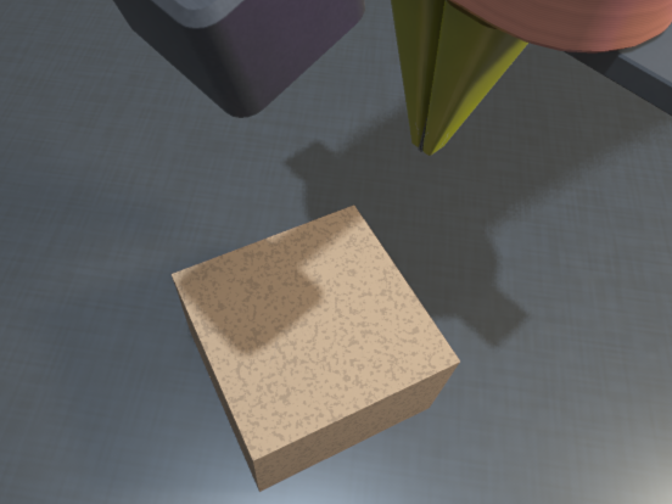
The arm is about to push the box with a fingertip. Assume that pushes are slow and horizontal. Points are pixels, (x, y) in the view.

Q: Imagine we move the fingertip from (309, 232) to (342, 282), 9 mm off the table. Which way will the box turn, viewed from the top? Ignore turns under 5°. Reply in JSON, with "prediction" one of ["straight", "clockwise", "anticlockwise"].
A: {"prediction": "clockwise"}
